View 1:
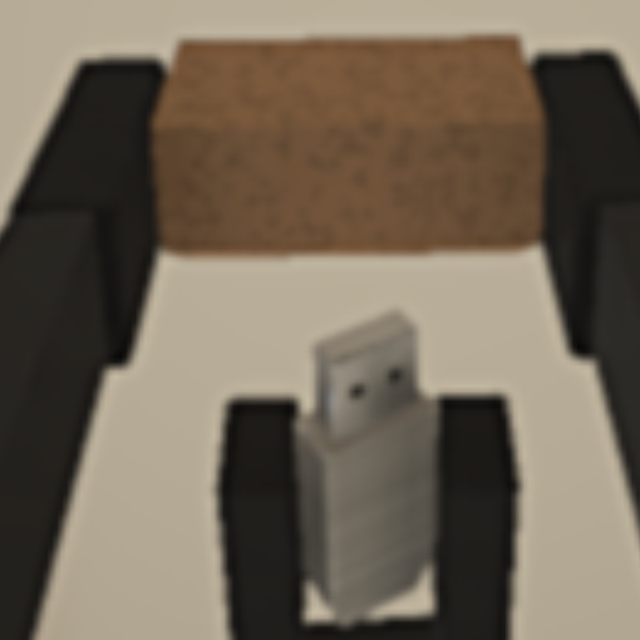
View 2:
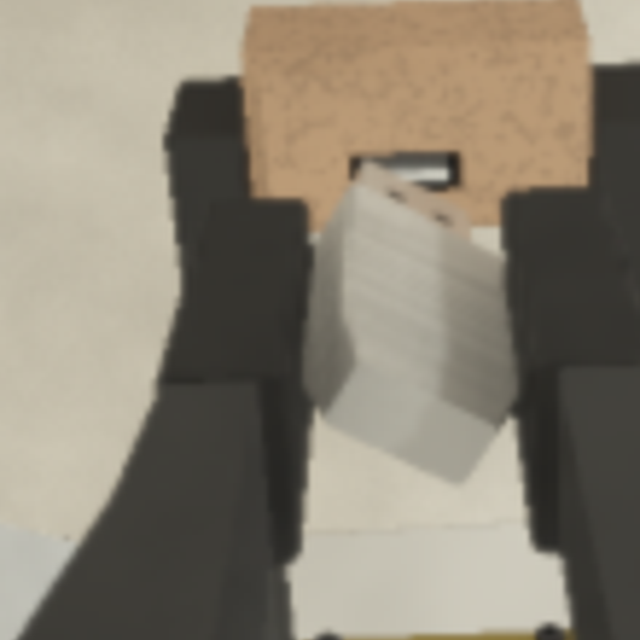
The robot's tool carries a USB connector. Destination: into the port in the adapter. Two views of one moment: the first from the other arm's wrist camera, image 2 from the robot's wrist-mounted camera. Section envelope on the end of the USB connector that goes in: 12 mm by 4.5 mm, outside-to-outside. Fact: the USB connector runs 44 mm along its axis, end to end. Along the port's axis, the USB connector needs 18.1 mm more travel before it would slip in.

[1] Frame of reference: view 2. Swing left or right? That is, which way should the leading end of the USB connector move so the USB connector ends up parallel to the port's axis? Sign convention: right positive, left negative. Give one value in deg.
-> 0
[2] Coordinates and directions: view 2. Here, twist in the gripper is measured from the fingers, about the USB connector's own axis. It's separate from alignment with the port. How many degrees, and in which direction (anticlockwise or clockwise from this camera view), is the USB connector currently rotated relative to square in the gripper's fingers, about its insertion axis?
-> 31°, clockwise
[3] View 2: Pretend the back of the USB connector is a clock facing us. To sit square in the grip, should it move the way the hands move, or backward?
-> It should move backward, 31°.
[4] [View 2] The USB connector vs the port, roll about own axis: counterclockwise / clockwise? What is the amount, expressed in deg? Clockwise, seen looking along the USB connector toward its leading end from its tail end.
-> Clockwise, 31°
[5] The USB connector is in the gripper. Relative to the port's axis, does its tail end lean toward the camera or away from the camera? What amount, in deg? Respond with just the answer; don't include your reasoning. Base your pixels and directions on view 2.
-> Toward, 6°
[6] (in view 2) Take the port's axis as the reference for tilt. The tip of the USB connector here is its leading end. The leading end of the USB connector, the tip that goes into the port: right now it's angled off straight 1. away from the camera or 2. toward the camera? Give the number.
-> 1
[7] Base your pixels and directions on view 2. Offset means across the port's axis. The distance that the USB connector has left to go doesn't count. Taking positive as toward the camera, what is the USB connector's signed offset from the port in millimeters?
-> +5.7 mm
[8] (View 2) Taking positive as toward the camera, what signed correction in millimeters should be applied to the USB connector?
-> -5.7 mm
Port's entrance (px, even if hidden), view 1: (366, 224)
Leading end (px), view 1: (366, 334)
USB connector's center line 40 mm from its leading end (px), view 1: (369, 571)
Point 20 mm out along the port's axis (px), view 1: (368, 377)
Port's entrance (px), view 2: (405, 172)
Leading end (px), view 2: (407, 203)
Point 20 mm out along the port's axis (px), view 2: (407, 262)
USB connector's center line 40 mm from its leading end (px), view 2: (410, 401)
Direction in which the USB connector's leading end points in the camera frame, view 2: [-0.03, -0.38, 0.92]
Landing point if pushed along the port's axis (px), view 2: (406, 125)
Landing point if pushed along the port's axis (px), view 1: (364, 198)
